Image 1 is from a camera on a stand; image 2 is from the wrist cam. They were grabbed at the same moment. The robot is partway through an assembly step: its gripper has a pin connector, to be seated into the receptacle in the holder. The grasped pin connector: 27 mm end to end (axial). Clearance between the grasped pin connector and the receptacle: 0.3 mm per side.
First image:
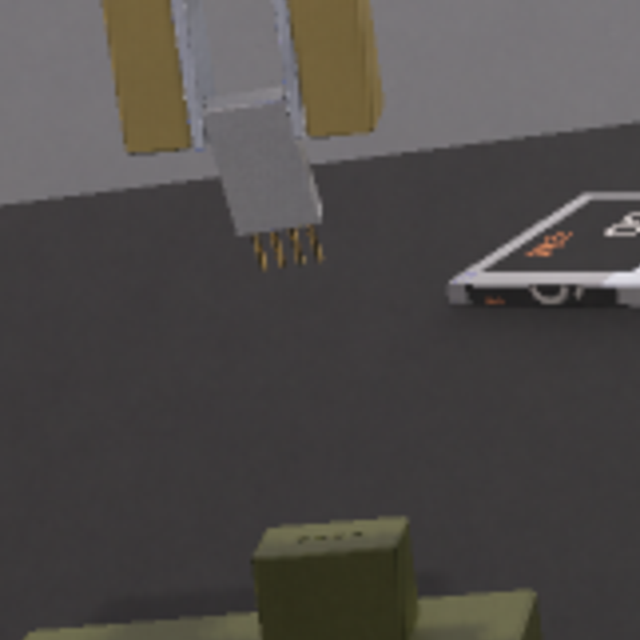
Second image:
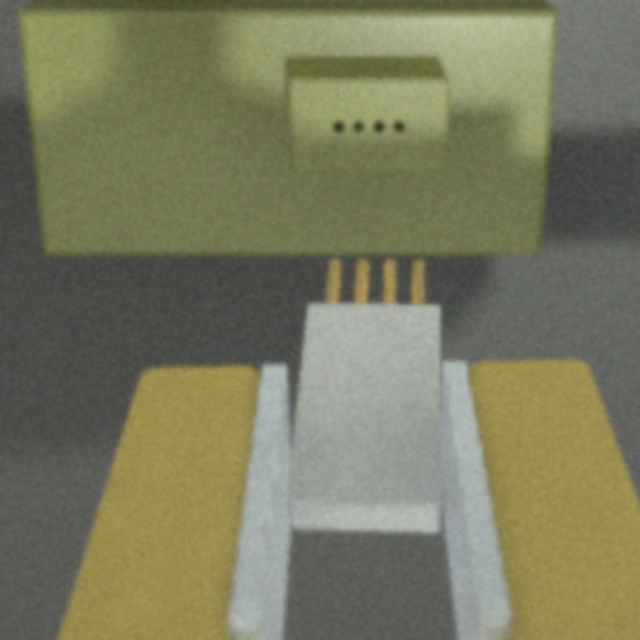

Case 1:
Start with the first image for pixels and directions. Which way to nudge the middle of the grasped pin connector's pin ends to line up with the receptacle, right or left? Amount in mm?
0.4 mm right
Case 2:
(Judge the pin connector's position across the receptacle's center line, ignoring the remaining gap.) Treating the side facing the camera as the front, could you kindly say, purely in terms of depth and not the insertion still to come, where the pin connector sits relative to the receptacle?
In front of it
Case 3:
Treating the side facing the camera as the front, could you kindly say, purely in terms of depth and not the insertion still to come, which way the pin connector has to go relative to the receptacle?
Toward the back
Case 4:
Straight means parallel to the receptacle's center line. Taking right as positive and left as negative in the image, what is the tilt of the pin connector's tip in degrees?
7.2°
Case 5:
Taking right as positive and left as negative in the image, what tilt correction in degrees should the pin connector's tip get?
-7.2°
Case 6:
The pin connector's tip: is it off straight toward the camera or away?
Away, by 19.4°.
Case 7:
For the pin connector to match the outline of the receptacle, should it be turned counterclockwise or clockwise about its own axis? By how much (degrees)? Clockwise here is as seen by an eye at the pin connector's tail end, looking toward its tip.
1.6° clockwise
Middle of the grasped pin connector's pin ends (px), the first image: (292, 264)
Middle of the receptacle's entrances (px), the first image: (330, 536)
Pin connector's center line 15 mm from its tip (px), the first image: (266, 174)
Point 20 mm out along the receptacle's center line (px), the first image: (312, 398)
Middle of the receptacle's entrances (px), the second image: (368, 127)
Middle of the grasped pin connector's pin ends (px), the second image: (376, 263)
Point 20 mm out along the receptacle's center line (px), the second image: (372, 175)
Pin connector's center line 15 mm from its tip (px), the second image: (370, 388)
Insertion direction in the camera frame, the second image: [0.01, -0.35, 0.94]
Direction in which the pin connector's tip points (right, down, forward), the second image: [0.06, -0.66, 0.75]
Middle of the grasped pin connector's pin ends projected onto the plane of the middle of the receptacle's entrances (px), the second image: (369, 144)
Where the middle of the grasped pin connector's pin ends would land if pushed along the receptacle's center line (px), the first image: (327, 542)
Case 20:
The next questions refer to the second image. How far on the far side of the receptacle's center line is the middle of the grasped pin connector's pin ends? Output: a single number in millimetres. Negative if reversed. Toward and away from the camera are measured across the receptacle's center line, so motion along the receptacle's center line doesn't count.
2.3
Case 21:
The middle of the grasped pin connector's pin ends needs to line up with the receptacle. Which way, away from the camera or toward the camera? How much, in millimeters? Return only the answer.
2.3 mm toward
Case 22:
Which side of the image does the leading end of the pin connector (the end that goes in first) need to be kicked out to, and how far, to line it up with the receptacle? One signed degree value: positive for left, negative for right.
4.5°
